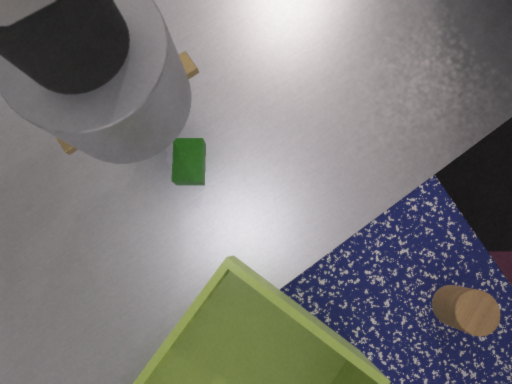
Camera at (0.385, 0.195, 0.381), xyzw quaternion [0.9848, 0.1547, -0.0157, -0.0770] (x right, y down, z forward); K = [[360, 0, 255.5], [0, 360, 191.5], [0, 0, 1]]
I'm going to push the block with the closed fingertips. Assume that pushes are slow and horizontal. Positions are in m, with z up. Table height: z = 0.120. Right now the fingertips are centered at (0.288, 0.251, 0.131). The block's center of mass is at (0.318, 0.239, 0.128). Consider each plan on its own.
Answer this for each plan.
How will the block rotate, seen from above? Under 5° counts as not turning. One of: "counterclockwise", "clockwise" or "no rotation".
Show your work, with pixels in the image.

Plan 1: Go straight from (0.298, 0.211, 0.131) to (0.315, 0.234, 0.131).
Center of mass: (189, 162)
Path: (149, 188) to (182, 165)
The line of the push goes through the center of mass.
The fingertip meets that side 37° from head-on, so it slides along it, and the force ends up right of the center of mass.
That turns it counterclockwise.
Answer: counterclockwise

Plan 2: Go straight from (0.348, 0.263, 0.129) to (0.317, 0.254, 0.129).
Center of mass: (189, 162)
Path: (238, 141) to (194, 141)
Looking along the push, its line passes 0.015 m right of the center of mass.
Pushing on the right turns it counterclockwise.
Answer: counterclockwise

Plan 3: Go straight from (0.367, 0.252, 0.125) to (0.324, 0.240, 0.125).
Center of mass: (189, 162)
Path: (259, 165) to (198, 163)
The line of the push goes through the center of mass.
That leaves almost no lever to turn it.
Answer: no rotation
